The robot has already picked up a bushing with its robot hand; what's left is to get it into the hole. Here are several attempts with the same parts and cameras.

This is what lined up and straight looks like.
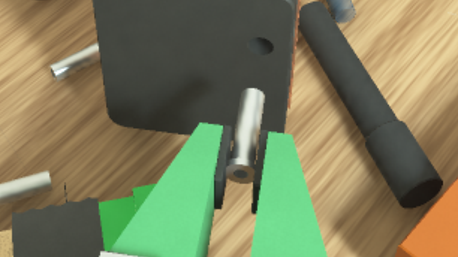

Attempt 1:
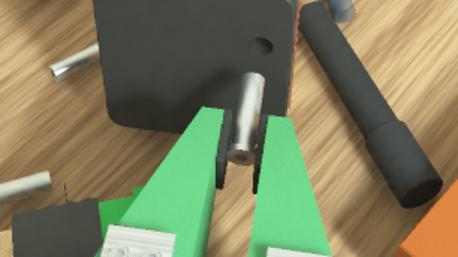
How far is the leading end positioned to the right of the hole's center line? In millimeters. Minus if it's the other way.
-0.7
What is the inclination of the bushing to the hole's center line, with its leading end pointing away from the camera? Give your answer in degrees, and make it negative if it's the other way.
-6
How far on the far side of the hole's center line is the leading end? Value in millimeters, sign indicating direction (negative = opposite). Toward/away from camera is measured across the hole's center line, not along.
4.9

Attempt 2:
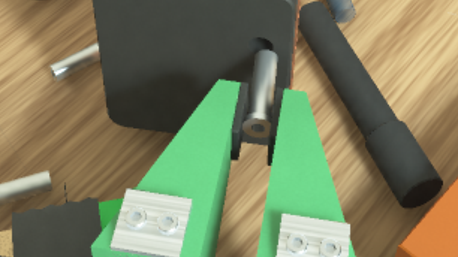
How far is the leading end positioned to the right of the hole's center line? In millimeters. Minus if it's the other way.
2.4
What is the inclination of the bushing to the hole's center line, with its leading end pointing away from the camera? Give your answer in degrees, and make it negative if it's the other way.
0
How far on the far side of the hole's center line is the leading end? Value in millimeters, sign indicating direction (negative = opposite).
3.2

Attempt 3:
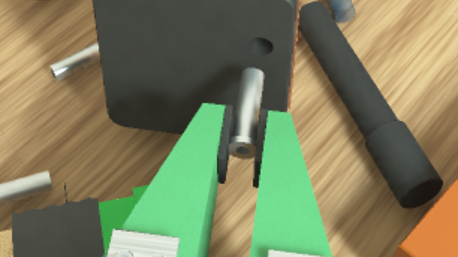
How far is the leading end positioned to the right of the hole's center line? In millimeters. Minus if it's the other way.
-1.0
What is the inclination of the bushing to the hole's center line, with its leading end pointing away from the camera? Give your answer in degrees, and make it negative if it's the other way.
-3
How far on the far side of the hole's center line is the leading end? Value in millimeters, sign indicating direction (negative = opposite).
6.0

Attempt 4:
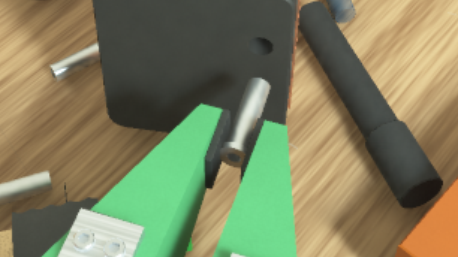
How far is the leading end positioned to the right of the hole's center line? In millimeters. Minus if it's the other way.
1.4
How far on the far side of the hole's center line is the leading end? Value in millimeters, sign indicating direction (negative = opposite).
3.9

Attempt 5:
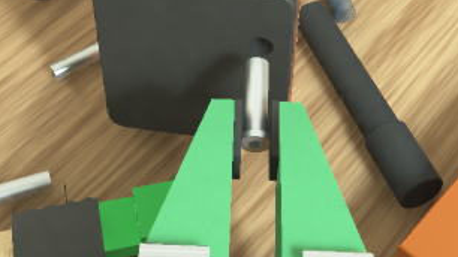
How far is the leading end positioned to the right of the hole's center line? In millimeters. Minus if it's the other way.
-0.3
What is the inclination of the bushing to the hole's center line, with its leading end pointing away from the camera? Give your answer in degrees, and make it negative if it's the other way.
-6
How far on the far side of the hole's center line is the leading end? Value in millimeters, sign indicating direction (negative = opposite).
-2.9

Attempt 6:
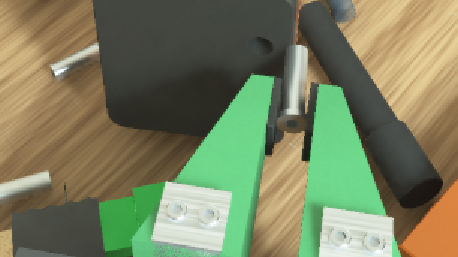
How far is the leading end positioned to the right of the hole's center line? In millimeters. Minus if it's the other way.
11.9
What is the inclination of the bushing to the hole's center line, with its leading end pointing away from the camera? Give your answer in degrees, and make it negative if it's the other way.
-1

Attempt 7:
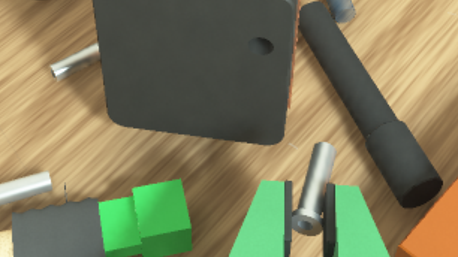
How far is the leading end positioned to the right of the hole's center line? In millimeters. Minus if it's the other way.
23.9
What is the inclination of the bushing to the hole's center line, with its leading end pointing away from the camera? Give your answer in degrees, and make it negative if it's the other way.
4
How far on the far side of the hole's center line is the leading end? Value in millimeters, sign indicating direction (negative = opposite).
14.6
